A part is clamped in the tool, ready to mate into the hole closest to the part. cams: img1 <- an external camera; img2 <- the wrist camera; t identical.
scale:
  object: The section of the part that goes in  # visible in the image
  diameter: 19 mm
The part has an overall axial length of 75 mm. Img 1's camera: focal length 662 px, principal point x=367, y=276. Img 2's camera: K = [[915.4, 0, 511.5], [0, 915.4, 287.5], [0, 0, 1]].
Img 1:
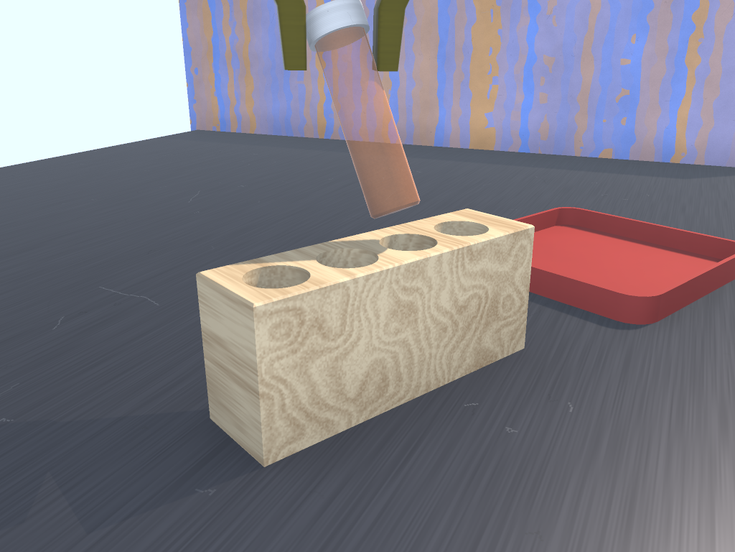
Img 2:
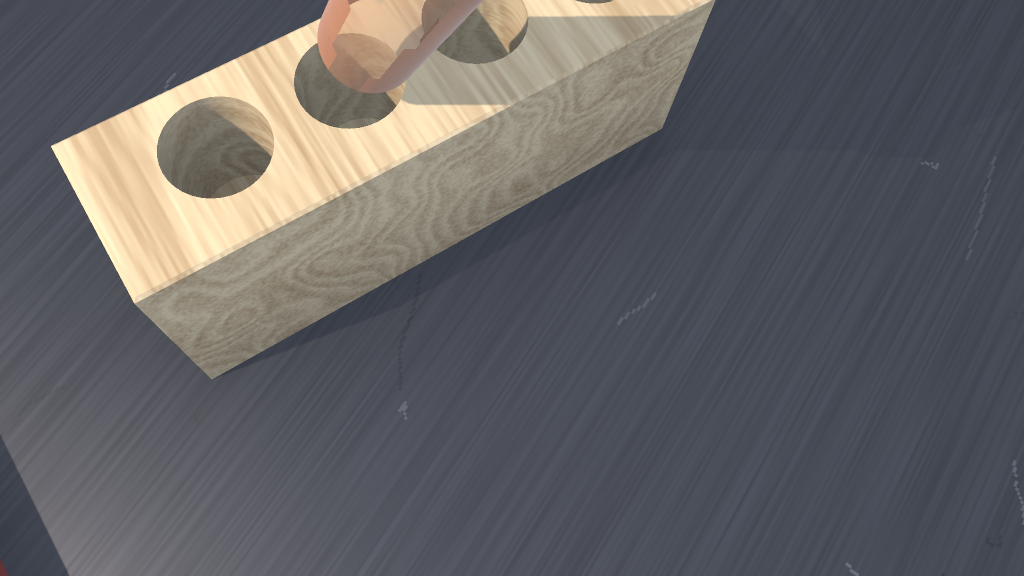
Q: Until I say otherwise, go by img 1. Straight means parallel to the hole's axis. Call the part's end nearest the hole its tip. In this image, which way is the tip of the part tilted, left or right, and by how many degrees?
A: Right, 19 degrees
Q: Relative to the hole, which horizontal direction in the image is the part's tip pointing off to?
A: Right
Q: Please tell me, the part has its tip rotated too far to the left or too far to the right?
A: Too far to the right.
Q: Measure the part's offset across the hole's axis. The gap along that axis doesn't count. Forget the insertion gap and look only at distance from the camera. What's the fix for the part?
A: Move it away from the camera.
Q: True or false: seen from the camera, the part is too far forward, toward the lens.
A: True
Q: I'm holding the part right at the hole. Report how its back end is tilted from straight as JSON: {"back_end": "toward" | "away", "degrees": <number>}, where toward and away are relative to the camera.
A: {"back_end": "away", "degrees": 16}
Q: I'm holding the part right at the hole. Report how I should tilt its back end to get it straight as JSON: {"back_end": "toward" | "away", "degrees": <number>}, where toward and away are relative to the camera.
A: {"back_end": "toward", "degrees": 16}
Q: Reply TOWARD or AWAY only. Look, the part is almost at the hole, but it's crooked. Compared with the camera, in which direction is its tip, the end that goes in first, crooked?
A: TOWARD
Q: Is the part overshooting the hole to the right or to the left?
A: left
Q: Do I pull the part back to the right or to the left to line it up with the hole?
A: right
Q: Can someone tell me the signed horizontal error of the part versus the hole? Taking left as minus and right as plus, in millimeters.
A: -4.6 mm
